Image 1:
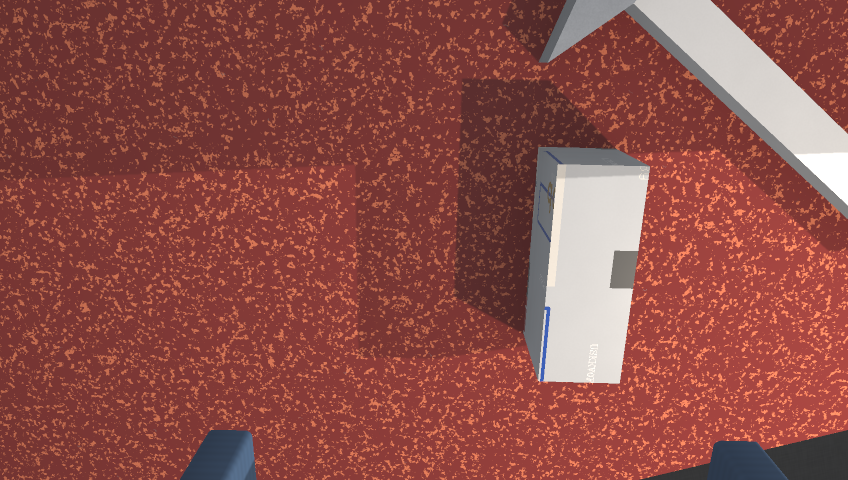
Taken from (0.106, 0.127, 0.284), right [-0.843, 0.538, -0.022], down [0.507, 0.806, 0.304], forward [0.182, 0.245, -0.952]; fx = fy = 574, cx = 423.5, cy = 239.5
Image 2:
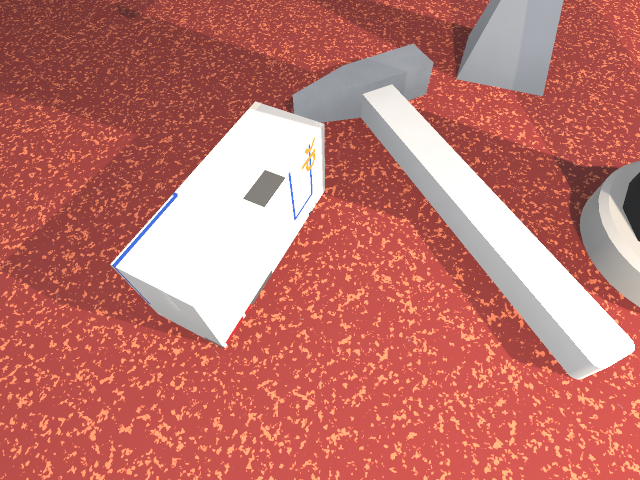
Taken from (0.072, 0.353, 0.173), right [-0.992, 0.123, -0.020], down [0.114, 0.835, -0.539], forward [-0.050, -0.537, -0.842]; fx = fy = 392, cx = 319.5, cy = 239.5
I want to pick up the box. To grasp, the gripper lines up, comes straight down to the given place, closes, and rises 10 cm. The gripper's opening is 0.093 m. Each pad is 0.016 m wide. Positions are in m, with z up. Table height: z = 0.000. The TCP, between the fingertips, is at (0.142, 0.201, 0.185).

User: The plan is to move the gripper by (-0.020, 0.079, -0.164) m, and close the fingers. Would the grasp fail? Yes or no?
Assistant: No

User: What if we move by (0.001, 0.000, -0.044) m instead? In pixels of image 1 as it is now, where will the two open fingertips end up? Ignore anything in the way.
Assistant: (300, 362) and (633, 369)

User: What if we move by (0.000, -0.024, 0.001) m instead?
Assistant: (180, 385) and (656, 395)

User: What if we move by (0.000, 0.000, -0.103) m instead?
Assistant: (337, 283) and (584, 287)
